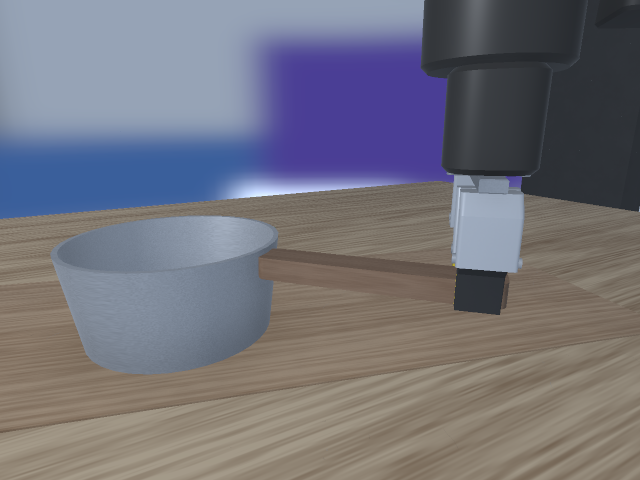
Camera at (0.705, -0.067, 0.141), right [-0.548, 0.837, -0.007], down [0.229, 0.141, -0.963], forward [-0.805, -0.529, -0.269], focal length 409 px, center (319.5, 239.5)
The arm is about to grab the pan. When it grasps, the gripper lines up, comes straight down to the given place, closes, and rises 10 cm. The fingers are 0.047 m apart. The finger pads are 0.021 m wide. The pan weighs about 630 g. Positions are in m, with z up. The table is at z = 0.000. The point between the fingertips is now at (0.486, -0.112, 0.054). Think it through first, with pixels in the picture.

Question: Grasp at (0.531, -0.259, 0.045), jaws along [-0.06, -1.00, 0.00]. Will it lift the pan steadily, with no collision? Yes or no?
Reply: Open fingertips: (198, 271) and (246, 287)
Their height above the table: 0.045 m
Way in: a finger hits the pan at (257, 250).
Answer: No
